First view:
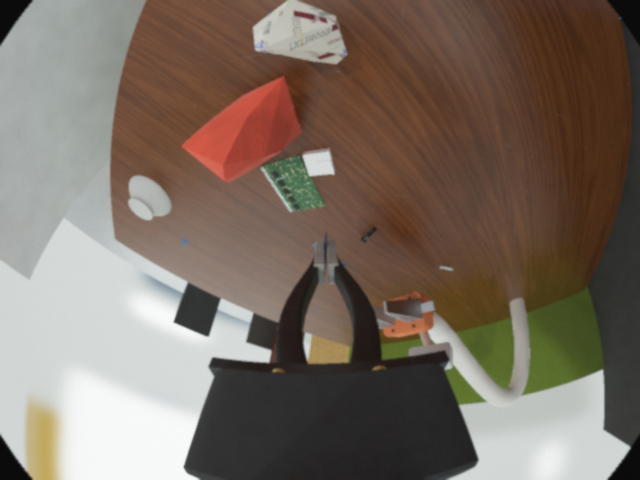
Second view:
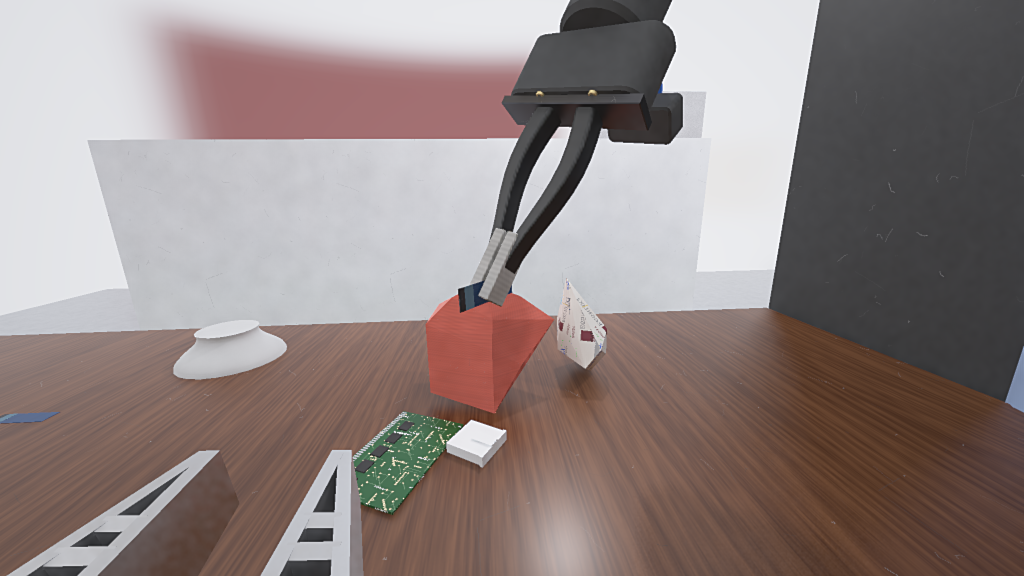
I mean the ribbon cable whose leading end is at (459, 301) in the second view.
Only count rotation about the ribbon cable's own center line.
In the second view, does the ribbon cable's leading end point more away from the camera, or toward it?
Toward

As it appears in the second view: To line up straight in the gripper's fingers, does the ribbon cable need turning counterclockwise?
No
